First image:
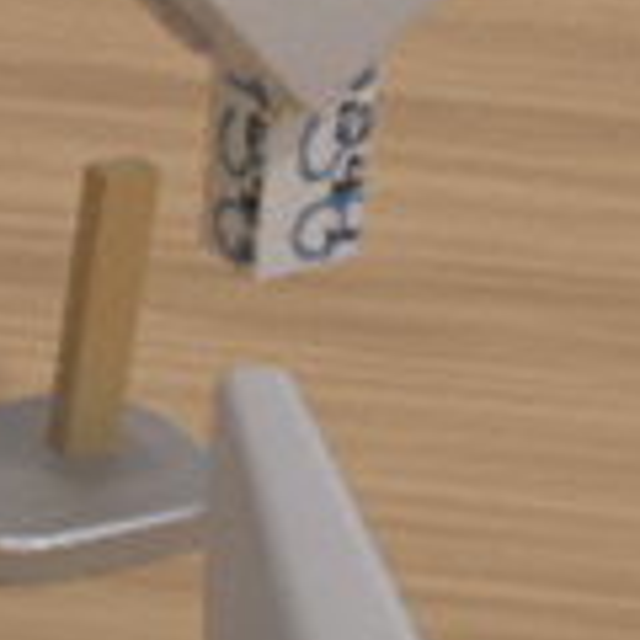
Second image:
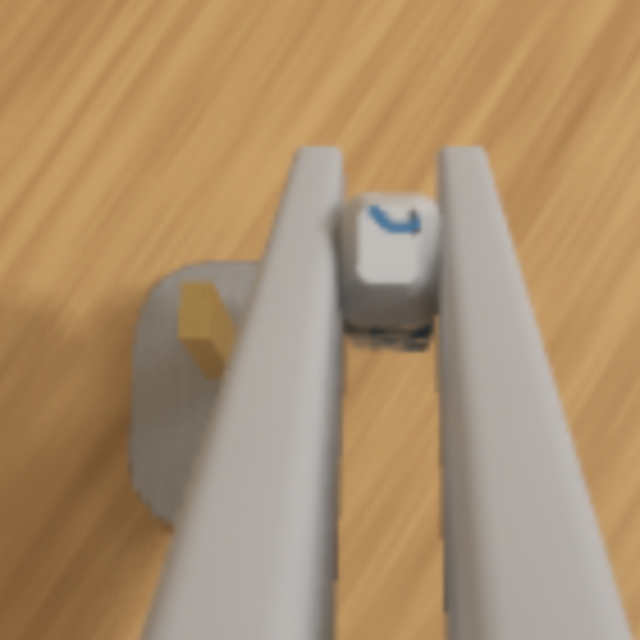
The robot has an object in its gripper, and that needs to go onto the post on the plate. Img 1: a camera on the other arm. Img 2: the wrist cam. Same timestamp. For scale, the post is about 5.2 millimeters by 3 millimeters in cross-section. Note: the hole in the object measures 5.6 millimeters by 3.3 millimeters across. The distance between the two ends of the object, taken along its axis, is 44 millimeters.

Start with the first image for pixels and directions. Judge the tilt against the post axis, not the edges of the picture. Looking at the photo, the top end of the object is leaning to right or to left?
left
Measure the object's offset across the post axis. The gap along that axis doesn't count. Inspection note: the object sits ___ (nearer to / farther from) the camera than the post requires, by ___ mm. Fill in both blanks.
Nearer to, 13.1 mm
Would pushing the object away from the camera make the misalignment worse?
No
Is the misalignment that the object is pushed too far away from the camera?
No
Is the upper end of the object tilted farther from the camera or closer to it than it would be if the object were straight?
closer
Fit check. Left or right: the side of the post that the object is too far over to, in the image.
Right
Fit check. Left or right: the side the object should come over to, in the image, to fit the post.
Left
